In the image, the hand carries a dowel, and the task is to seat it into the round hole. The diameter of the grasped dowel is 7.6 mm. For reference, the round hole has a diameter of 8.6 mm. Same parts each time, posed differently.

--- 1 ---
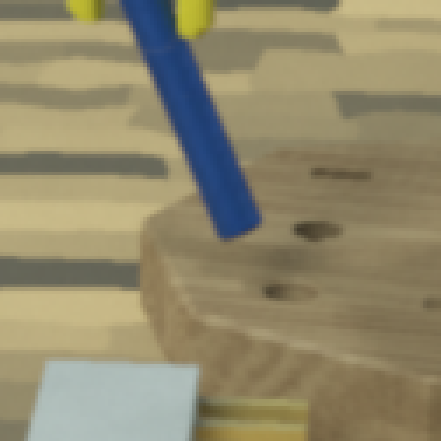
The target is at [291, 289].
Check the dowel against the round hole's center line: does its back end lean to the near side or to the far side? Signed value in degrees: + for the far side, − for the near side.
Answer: 9.6
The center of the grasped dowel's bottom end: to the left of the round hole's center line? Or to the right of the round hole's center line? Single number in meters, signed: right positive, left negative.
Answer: -0.0077
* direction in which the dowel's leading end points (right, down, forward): [0.39, 0.91, 0.11]

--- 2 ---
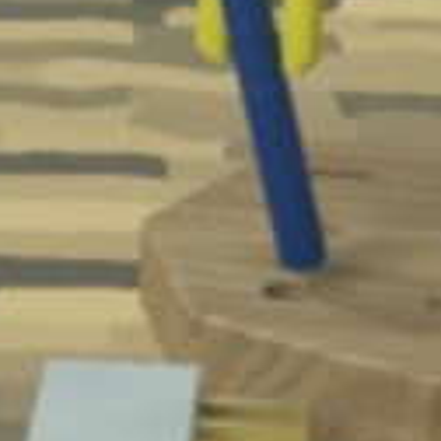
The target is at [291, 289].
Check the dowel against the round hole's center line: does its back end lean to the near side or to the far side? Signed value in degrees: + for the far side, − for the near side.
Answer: -6.8
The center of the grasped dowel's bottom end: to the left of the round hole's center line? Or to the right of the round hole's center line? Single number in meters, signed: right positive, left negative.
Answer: 0.0020
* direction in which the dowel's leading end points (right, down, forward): [0.24, 0.89, 0.40]

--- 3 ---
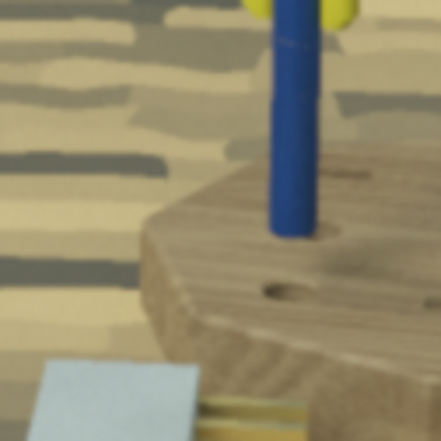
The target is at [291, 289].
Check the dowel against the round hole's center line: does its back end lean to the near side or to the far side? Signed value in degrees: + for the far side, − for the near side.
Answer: 0.0
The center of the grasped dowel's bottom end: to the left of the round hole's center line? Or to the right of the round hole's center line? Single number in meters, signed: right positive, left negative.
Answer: 0.0000
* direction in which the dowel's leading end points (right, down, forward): [0.01, 0.95, 0.32]

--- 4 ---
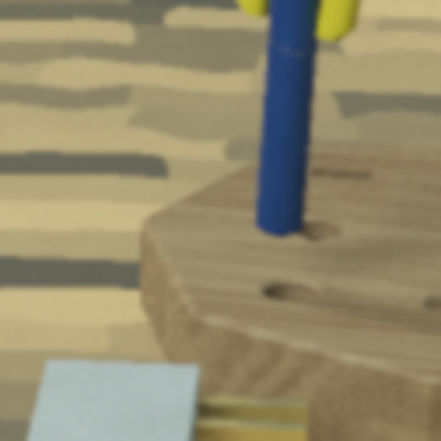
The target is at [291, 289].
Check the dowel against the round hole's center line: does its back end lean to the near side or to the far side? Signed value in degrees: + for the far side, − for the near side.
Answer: -7.1
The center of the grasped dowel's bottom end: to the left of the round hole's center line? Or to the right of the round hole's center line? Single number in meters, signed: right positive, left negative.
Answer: -0.0020
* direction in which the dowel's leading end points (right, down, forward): [-0.02, 0.90, 0.44]

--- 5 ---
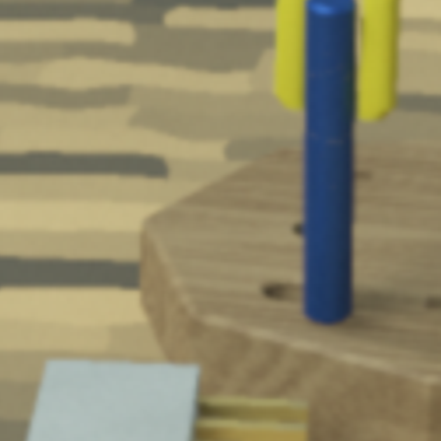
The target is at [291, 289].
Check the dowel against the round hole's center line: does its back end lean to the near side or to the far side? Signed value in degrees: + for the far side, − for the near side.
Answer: -7.9
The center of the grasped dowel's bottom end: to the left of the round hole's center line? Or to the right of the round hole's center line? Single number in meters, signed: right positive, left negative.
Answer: 0.0056
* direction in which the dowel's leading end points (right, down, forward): [0.04, 0.90, 0.44]

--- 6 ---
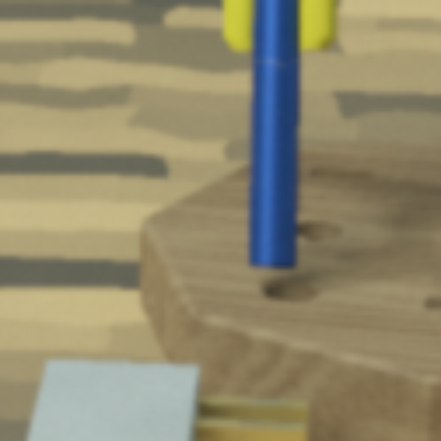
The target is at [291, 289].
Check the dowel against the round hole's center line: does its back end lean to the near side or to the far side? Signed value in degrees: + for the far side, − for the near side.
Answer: 21.7
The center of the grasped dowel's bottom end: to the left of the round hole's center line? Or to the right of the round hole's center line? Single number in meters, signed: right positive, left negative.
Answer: -0.0029
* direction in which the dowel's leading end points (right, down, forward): [-0.03, 1.00, -0.05]

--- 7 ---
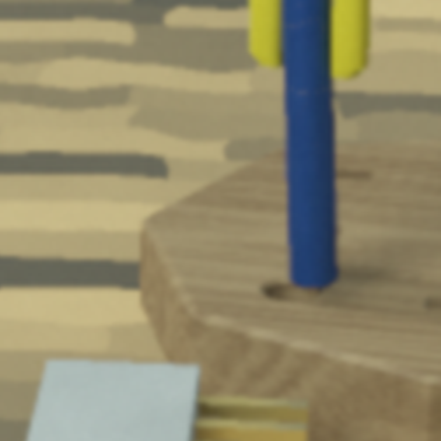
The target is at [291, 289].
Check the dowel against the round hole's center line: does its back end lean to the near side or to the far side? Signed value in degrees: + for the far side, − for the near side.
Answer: 1.0
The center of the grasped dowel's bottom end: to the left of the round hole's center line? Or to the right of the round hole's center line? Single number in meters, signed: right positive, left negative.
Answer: 0.0035
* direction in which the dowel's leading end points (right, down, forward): [0.05, 0.95, 0.30]

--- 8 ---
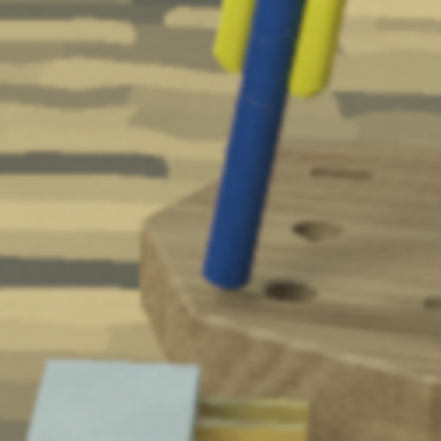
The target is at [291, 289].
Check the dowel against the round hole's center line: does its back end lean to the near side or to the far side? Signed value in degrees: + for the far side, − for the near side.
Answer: -5.2
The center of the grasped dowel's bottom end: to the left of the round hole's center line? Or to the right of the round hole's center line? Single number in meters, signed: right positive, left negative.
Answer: -0.0101
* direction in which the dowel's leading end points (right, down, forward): [-0.15, 0.90, 0.41]
